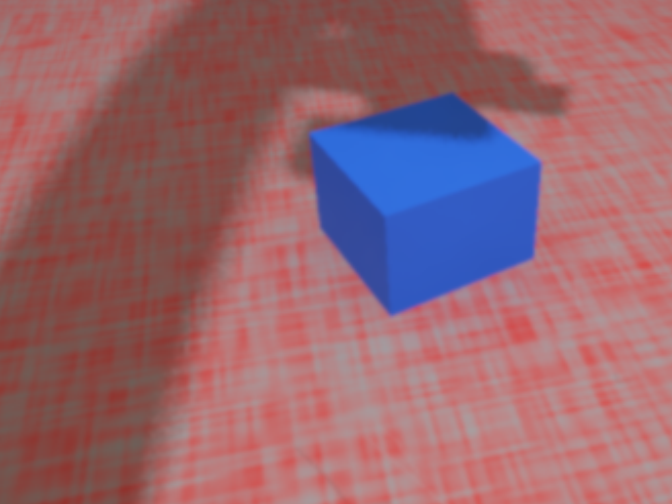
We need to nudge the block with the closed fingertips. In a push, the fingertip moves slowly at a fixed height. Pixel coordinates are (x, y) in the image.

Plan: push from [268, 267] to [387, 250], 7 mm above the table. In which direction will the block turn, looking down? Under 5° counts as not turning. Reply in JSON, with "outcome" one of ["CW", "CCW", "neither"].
{"outcome": "CCW"}
